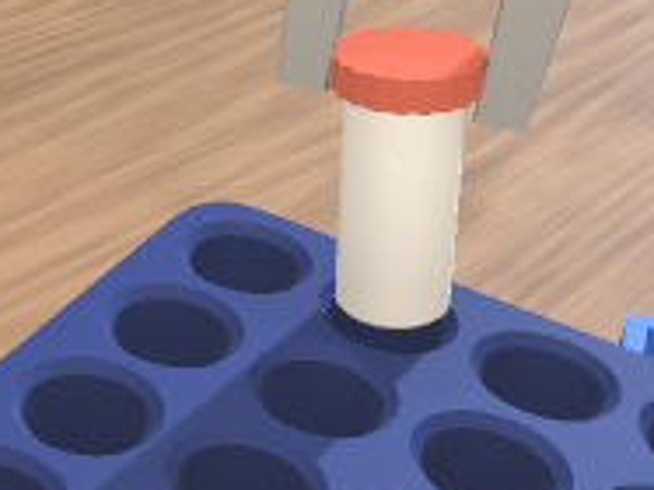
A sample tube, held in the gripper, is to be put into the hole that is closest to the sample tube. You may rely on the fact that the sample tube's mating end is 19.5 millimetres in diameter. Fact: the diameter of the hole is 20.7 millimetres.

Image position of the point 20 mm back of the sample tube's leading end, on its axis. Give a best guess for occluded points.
x=398, y=200
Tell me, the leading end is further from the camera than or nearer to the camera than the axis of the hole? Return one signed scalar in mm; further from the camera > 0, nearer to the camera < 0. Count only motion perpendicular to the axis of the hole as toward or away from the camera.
-0.3
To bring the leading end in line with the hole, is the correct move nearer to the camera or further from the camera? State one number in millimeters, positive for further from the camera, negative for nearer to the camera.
0.3
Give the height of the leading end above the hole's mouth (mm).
2.3
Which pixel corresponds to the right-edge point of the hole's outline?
x=447, y=326
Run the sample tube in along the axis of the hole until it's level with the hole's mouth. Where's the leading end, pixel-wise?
x=388, y=313
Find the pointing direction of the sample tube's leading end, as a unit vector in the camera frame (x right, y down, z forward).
[0.05, 0.90, 0.44]
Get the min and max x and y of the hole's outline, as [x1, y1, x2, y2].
[328, 279, 447, 347]
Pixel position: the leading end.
x=391, y=302
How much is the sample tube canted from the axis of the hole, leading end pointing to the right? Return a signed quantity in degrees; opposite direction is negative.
8
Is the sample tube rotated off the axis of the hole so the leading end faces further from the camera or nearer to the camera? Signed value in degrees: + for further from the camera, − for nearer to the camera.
-1
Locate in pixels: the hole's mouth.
x=387, y=312
